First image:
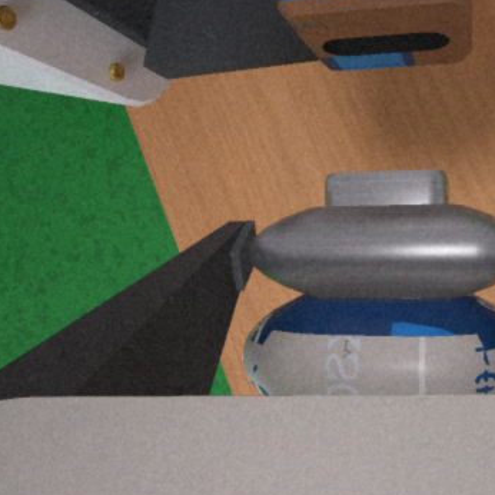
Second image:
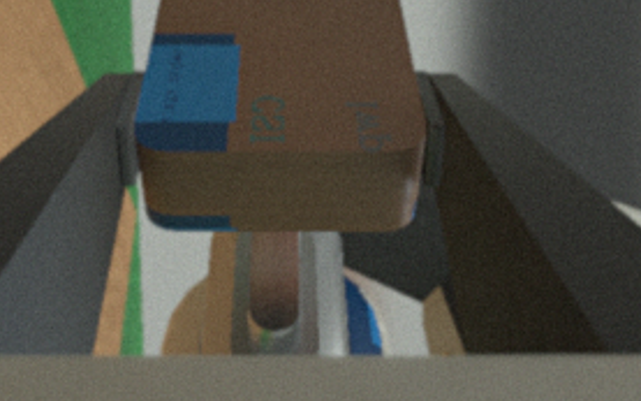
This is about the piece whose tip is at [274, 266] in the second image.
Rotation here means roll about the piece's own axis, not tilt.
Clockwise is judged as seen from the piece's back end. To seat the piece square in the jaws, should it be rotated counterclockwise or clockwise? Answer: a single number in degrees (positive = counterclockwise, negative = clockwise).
-9.5
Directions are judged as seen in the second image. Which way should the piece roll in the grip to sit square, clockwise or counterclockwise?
Counterclockwise
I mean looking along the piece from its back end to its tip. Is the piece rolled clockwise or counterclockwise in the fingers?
Counterclockwise
